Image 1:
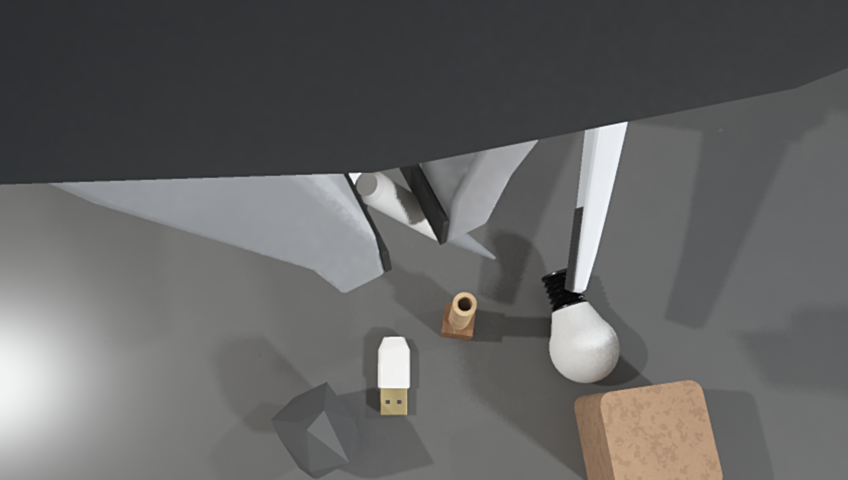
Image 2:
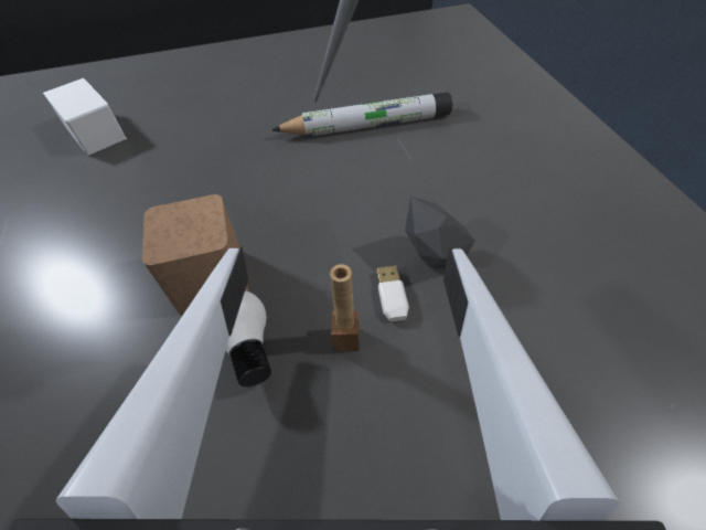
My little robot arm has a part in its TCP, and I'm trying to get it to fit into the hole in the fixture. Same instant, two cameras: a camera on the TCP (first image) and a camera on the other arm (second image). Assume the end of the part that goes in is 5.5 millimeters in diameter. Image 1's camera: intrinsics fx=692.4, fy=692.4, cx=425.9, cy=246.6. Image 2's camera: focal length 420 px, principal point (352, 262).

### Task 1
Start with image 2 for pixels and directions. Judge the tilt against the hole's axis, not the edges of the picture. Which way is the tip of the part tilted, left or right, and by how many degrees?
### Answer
Left, 23 degrees
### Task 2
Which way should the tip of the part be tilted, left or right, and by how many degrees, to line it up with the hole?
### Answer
Right, 23 degrees
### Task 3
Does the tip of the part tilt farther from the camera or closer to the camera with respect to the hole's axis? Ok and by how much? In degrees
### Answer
closer, 3°
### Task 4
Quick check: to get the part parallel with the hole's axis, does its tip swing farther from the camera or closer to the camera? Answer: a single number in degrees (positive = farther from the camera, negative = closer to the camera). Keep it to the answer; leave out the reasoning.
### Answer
+3
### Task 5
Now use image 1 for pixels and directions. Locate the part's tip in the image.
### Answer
(493, 257)
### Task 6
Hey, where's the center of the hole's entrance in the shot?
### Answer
(464, 304)
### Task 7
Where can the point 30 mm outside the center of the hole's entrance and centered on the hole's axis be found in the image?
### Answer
(470, 290)
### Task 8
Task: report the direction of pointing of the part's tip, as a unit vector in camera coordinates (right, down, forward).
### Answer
[0.39, 0.19, 0.90]
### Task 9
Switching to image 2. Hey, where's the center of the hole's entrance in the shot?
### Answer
(340, 273)
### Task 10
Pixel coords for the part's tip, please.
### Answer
(315, 101)
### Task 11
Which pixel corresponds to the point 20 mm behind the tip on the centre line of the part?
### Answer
(339, 28)
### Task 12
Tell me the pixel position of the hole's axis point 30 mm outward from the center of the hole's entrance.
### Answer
(336, 225)
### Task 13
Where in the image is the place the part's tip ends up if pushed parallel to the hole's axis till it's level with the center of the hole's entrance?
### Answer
(333, 273)
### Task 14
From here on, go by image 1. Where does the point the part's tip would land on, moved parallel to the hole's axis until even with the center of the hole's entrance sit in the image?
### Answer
(472, 304)
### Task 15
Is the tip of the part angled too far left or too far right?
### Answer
Too far right
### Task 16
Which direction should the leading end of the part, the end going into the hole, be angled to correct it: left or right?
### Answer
left
